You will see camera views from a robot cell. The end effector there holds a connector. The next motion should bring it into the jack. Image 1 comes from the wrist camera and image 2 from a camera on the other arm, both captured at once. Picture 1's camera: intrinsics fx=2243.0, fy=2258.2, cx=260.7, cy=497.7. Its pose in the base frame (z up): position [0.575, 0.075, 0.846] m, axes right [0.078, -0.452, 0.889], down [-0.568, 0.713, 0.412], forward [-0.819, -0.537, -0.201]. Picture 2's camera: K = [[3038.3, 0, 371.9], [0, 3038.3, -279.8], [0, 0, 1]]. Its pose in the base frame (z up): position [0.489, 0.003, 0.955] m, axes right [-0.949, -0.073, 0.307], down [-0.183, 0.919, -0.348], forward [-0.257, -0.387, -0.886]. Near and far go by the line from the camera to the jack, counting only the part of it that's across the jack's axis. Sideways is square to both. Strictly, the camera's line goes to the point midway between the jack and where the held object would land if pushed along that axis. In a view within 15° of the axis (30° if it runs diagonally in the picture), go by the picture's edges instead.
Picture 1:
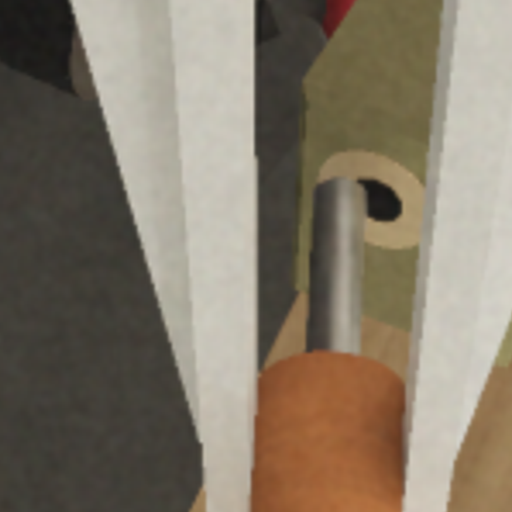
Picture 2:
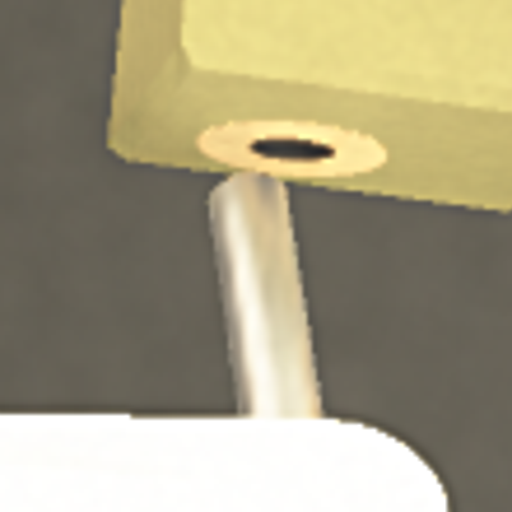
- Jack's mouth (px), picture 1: (376, 199)
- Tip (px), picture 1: (340, 187)
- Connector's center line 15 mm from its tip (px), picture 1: (332, 357)
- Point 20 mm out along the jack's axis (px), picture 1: (262, 384)
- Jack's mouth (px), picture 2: (292, 149)
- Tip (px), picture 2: (245, 188)
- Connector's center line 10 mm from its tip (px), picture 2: (271, 355)
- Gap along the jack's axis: 1.7 mm
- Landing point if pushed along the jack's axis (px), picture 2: (248, 156)
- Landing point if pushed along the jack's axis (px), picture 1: (349, 173)
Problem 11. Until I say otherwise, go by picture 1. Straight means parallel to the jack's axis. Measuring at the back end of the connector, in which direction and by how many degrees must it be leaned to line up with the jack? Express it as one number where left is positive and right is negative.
+24°
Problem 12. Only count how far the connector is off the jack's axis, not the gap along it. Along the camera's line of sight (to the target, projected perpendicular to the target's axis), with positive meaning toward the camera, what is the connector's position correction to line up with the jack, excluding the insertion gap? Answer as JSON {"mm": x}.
{"mm": -0.9}
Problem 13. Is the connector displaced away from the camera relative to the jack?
No
